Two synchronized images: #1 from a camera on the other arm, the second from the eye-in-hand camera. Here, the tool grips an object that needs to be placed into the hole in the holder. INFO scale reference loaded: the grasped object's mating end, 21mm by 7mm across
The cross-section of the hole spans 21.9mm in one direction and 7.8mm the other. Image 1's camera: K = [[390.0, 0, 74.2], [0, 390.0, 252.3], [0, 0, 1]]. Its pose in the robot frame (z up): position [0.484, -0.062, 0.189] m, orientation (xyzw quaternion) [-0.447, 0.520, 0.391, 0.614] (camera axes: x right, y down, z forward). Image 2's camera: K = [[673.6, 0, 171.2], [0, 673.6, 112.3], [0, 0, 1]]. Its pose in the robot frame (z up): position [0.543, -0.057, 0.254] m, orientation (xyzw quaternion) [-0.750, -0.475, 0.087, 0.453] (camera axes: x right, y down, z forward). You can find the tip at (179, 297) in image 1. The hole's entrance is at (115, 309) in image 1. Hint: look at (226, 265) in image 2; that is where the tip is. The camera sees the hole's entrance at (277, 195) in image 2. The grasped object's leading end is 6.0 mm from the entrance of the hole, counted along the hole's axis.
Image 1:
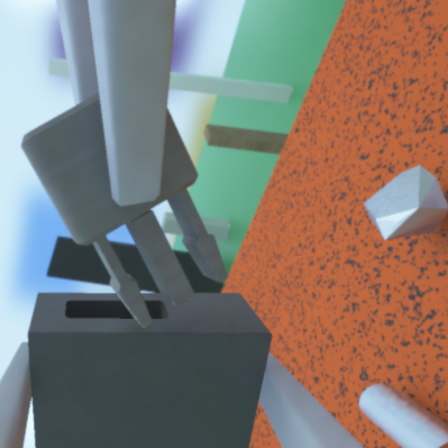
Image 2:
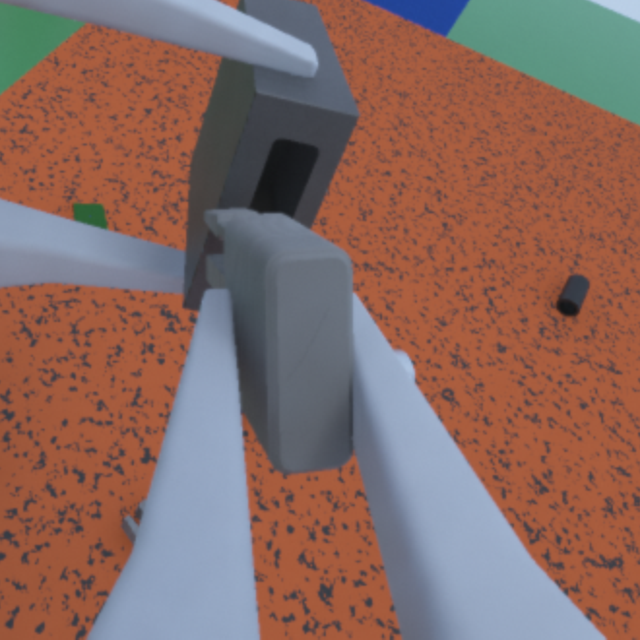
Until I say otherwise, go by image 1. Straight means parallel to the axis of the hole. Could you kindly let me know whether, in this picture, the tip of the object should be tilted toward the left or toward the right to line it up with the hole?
The tip should be tilted toward the left.

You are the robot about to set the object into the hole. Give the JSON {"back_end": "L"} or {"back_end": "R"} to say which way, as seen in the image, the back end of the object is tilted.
{"back_end": "L"}

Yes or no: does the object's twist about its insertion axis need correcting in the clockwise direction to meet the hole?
Yes

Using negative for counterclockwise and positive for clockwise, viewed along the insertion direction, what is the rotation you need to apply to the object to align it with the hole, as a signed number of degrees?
+14°

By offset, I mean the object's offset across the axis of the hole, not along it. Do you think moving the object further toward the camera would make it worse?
Yes

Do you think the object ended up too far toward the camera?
Yes

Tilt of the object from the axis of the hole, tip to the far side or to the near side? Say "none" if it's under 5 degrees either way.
none

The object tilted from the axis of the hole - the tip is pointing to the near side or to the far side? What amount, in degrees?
near side, 1 degree

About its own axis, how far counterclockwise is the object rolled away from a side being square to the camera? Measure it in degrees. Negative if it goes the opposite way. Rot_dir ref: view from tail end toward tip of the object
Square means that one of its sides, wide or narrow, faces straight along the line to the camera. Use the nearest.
14
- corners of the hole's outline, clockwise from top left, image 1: (66, 300), (163, 300), (170, 318), (64, 318)
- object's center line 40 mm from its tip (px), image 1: (82, 108)
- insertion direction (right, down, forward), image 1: [0.01, 0.93, 0.37]
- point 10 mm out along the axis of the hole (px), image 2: (283, 233)
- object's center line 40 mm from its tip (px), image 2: (311, 362)
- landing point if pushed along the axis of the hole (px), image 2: (225, 242)
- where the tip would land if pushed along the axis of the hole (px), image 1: (176, 323)

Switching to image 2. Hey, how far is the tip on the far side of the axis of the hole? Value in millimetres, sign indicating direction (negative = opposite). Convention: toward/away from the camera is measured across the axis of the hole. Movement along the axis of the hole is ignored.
9
